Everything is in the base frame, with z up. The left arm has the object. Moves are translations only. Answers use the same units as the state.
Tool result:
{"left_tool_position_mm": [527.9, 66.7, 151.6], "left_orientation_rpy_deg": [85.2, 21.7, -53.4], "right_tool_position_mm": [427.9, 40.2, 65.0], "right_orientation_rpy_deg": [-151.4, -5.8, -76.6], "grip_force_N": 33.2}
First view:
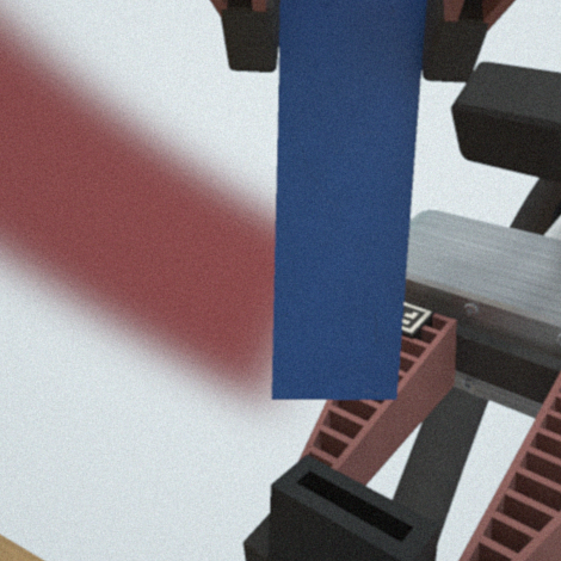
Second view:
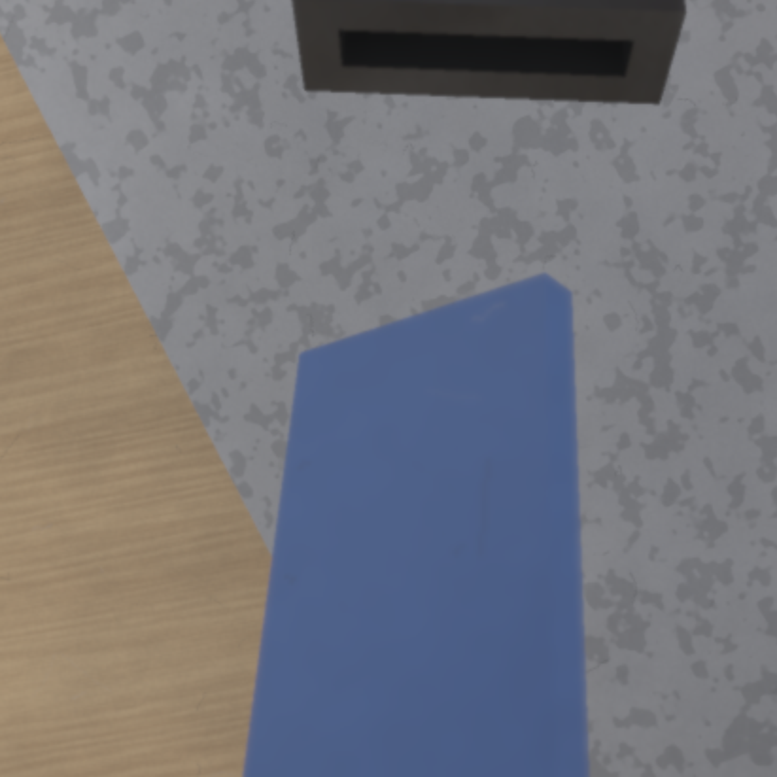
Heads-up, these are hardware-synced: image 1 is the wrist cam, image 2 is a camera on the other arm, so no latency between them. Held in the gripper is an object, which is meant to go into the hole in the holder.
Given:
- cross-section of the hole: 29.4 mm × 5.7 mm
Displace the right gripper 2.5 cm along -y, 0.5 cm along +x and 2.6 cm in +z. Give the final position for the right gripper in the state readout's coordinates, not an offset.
[432.9, 15.2, 91.0]
